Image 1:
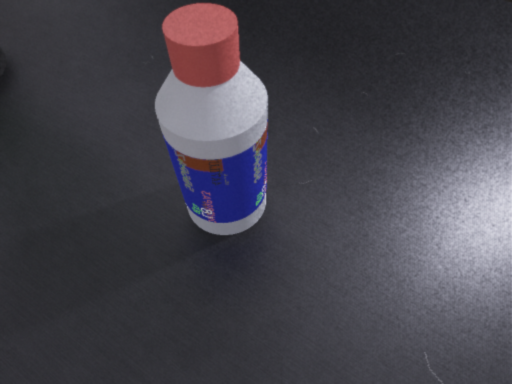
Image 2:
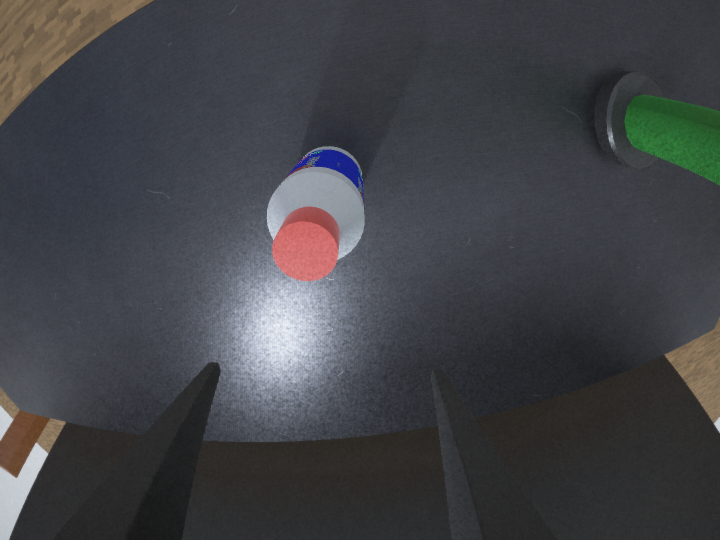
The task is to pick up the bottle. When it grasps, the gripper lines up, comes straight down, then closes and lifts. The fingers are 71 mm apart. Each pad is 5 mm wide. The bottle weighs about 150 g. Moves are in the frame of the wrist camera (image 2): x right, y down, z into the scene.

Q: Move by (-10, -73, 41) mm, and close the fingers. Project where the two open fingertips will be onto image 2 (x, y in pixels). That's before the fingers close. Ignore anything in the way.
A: (235, 183) and (389, 182)

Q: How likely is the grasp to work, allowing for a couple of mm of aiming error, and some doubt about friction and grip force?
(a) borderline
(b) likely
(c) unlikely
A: c
